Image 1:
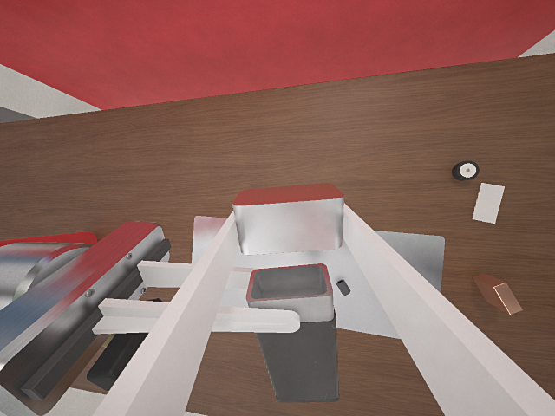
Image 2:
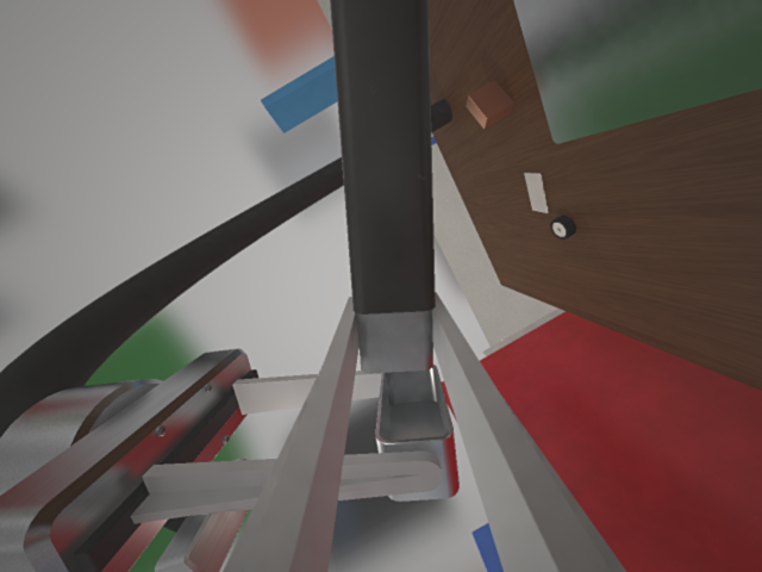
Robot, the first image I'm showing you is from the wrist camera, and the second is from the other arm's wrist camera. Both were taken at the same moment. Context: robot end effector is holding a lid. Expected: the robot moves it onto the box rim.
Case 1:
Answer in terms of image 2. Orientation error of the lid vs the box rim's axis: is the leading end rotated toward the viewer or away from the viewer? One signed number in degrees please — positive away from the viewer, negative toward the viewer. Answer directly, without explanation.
-4
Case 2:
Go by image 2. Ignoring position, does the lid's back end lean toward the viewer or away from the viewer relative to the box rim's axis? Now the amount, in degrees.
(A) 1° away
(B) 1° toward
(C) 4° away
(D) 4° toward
C
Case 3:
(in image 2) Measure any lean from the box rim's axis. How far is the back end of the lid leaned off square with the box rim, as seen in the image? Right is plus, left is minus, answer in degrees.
5°
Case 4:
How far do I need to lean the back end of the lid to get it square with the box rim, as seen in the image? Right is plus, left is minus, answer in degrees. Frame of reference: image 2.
-5°
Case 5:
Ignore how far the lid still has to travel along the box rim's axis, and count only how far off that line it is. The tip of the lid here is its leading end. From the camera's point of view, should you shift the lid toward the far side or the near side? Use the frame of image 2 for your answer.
The near side
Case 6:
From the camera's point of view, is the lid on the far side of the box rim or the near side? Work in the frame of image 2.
The far side
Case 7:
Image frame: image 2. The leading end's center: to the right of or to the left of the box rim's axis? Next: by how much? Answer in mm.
right, 7 mm
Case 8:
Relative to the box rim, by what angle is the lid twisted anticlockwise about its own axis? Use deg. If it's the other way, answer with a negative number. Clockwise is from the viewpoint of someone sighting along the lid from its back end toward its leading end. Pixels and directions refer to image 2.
3
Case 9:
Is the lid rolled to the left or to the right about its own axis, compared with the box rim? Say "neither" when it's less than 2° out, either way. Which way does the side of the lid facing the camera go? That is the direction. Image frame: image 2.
left
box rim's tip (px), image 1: [288, 281]
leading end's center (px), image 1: [290, 238]
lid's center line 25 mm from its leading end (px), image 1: [287, 200]
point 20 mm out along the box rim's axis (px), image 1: [284, 257]
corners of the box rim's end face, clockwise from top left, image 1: [251, 269], [326, 262], [334, 295], [244, 302]
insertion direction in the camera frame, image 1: [0.15, 0.89, 0.43]
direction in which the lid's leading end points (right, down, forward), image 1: [0.08, 0.93, 0.35]
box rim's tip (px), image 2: [394, 344]
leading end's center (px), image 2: [411, 395]
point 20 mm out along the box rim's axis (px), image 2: [396, 383]
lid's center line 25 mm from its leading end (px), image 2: [417, 436]
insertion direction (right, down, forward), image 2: [-0.06, -0.98, -0.17]
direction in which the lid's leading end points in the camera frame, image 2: [-0.15, -0.96, -0.23]
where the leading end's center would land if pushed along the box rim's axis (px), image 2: [408, 339]
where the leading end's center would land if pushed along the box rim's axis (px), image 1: [295, 272]
